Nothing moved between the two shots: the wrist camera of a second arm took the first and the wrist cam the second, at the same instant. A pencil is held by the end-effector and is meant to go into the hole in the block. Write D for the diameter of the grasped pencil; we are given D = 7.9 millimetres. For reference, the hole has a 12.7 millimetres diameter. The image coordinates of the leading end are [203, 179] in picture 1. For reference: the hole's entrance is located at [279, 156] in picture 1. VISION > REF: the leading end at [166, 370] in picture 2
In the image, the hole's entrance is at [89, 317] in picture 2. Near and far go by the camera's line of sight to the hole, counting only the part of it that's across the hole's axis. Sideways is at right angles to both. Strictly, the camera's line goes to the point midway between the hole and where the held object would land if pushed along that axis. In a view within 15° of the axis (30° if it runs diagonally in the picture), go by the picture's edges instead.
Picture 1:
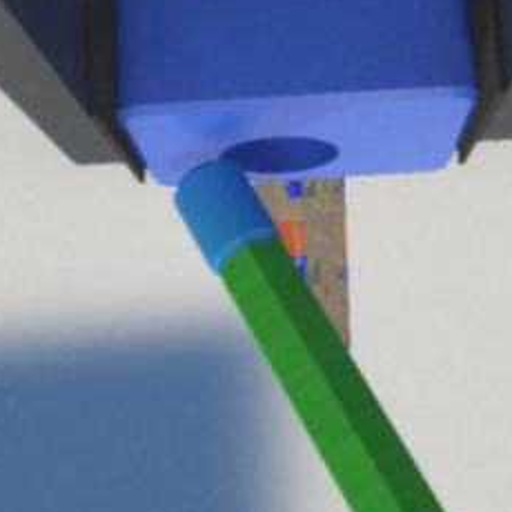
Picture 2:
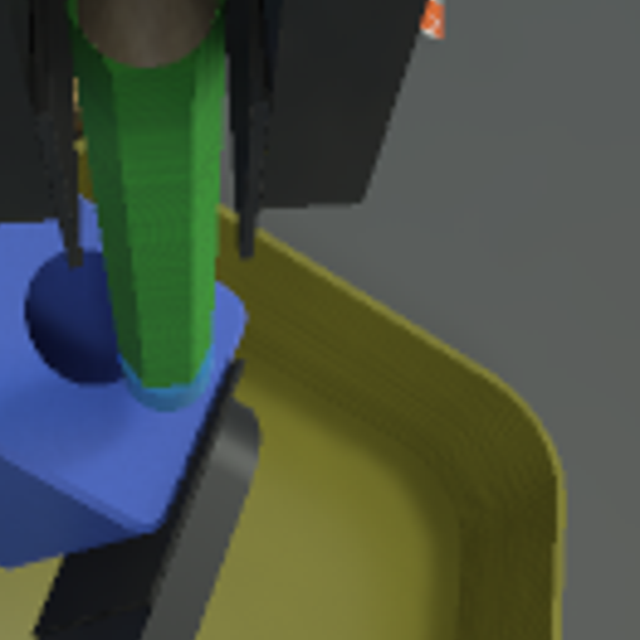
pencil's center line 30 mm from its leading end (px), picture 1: [347, 427]
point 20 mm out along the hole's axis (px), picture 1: [289, 345]
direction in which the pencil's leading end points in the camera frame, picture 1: [-0.48, -0.78, 0.40]
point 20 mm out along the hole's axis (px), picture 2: [198, 266]
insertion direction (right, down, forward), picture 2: [-0.48, 0.18, 0.86]
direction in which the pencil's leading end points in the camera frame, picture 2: [0.00, 0.18, 0.98]
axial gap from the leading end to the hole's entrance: 0.0025 m
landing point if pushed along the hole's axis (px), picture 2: [153, 375]
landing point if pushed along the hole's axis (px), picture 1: [202, 155]
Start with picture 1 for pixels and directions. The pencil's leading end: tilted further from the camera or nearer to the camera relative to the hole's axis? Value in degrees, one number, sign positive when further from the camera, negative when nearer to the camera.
+16
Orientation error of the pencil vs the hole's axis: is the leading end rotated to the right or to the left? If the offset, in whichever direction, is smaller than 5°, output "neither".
left
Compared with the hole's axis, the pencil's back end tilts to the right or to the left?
right
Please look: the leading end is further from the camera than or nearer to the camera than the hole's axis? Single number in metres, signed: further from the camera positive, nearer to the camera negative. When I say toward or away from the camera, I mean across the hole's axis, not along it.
-0.0012
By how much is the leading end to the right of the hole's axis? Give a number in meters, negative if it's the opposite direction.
-0.0080
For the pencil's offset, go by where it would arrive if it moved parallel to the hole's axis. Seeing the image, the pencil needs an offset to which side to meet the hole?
The right
